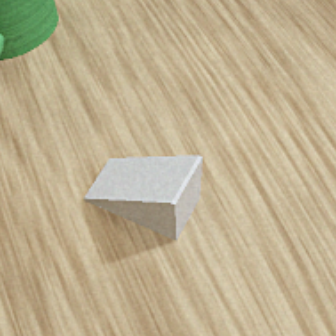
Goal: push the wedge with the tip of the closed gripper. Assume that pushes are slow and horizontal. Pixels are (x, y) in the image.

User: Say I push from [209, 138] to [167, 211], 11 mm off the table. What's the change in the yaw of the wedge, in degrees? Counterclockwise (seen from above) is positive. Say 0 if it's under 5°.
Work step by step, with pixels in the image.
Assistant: In the image, it goes mostly down.
The center of mass is at [153, 192].
The push's line passes right of the center of mass.
Pushing down, right of the center of mass, turns it clockwise.
Answer: -68
